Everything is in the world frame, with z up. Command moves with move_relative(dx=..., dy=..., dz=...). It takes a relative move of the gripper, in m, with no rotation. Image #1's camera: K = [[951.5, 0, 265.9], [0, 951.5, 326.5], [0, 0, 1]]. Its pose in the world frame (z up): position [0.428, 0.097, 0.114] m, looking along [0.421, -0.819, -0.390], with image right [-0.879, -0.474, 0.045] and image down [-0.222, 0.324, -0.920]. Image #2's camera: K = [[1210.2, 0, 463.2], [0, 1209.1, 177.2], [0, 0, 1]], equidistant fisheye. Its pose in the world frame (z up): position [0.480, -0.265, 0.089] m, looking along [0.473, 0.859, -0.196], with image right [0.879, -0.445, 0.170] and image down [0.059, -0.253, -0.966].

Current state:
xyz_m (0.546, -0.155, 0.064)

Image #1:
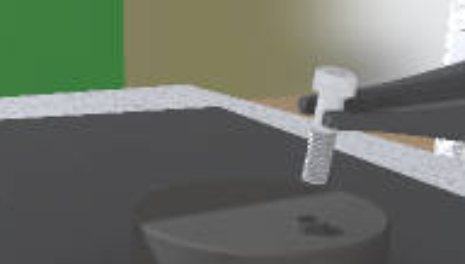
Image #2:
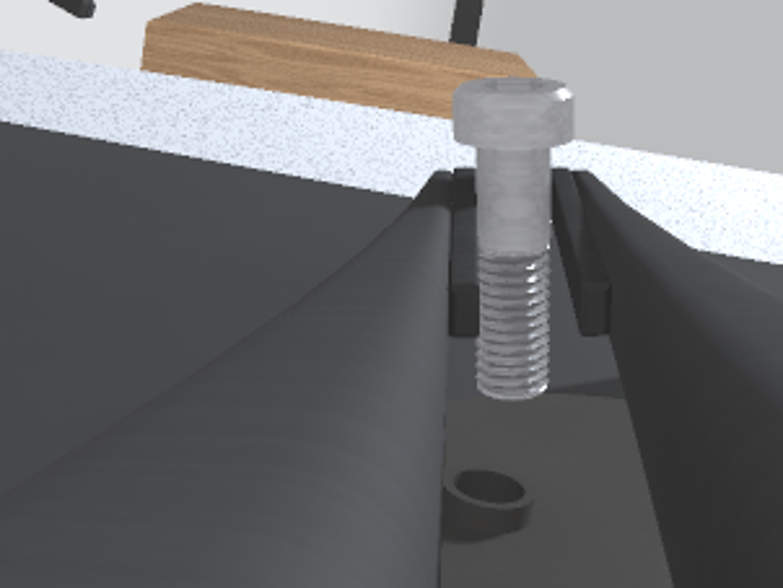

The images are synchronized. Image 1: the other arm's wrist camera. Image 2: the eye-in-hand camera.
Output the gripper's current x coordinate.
0.546

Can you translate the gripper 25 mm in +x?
move_relative(dx=0.025, dy=0.000, dz=0.000)
